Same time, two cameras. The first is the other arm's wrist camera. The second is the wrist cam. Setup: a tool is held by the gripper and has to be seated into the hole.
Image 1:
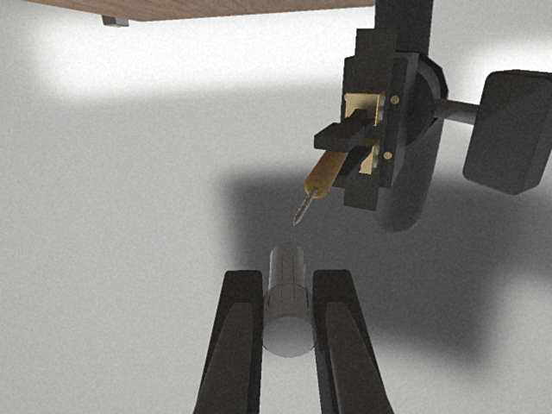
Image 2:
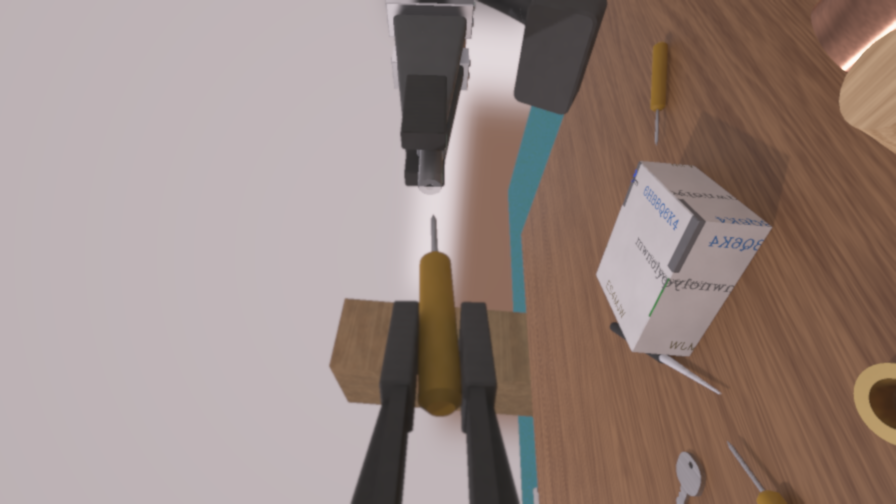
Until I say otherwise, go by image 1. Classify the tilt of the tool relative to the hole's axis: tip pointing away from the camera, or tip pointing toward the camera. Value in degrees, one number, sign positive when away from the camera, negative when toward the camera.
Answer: +2
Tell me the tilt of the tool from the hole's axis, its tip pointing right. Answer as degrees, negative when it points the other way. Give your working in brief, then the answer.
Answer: Tip at [293, 224]
50 mm back along its center line: [327, 168]
If it were straight, that would be at [290, 171]
The difference has a component of 36.2 px right
At about 2.23 px/mm, that's 36.2 / 2.23 = 16.2 mm
Its rear end leans asin(16.2 / 50) = 19° that way, so its tip points left
=> -19
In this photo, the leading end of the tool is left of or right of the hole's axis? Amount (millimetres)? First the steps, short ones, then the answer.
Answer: Tip at [293, 224], hole at [287, 256]
Gap along the axis ≈ 16.1 mm
Pushed straight in, it lands at [295, 251]
Its miss has a component of 8.0 px right
Scale that way ≈ 3.41 px/mm
Offset = 8.0 / 3.41 = 2.3 mm
=> right, 2.3 mm
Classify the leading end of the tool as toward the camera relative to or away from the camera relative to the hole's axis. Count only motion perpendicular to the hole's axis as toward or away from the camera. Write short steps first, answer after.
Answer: Image 1: tip at [293, 224], hole at [287, 256]
Image 2: tip at [433, 214], hole at [429, 187]
Let g be the gap along the axis, d the offset away from image 1's camera, and s the offset to the right in image 1
s ≈ 2.4 mm
In image 1 it looks 10.4 mm out along the axis: 0.56 g - 0.83 d + 0.02 s = 10.4
In image 2 it looks 10.1 mm out along the axis: 0.73 g + 0.01 d - 0.68 s = 10.1
Solving: g = 16.1 mm, d = -1.6 mm
=> toward
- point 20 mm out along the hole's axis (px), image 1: [286, 223]
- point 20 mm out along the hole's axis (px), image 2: [428, 226]
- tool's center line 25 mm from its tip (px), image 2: [434, 254]
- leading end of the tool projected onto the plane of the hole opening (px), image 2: [434, 183]
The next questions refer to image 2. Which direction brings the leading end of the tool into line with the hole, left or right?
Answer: left
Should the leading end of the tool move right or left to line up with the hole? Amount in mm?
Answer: left, 1.8 mm
